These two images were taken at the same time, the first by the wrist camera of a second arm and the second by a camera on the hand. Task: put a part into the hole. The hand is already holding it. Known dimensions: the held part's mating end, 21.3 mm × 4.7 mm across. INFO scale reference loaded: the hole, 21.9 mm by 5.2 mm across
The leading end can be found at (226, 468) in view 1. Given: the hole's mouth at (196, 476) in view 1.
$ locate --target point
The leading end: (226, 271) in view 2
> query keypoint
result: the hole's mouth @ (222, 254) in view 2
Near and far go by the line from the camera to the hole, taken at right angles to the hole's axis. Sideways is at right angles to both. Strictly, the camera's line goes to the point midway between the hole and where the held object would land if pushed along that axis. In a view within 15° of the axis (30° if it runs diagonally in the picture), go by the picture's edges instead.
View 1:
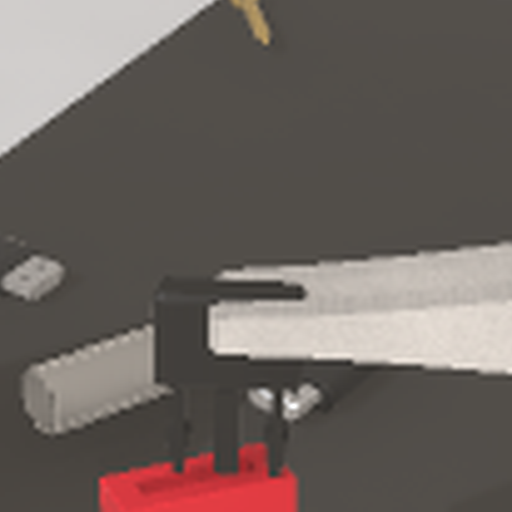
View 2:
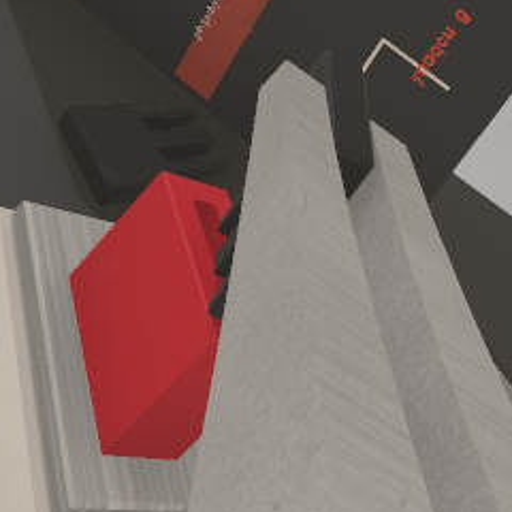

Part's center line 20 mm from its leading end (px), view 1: (228, 374)
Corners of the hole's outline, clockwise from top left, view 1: (133, 482), (247, 457), (258, 469), (143, 495)
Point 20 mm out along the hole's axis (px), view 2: (299, 172)
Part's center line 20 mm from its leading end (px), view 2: (290, 182)
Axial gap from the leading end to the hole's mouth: 1.6 mm
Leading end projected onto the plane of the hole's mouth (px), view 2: (220, 278)
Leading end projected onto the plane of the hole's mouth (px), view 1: (227, 475)
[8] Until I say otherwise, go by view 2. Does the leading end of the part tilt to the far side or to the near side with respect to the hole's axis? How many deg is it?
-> 7 deg to the far side
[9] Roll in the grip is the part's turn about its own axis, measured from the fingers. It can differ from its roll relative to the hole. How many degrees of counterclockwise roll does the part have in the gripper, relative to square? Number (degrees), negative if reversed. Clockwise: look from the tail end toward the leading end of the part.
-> 0
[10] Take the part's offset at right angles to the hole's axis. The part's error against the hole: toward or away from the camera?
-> Toward
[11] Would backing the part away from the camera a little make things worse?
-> No
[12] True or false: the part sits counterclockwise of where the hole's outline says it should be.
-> False.
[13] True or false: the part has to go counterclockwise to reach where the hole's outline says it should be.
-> True.
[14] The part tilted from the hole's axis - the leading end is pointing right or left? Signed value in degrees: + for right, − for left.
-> +6
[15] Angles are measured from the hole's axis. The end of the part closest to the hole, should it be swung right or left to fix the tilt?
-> It should be swung left.
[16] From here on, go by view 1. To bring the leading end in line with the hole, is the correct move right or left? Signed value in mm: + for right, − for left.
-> -5.4
